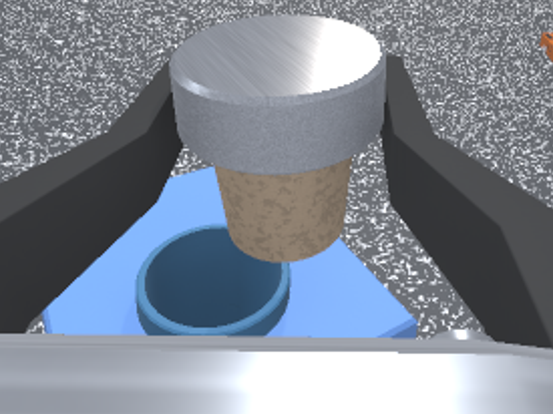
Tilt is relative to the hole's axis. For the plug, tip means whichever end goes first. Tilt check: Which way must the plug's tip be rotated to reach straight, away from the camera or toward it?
The tip must be rotated 2° toward the camera.
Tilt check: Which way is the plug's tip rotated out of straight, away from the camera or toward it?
The tip is rotated 2° away from the camera.
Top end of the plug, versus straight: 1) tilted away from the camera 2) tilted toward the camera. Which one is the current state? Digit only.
2
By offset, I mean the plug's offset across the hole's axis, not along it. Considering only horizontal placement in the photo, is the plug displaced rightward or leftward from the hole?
It's displaced rightward.
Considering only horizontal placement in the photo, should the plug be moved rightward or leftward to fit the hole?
It should be moved leftward.
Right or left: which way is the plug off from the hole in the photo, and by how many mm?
Right, 14 mm
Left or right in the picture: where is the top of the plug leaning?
Left
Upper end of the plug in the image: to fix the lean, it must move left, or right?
right
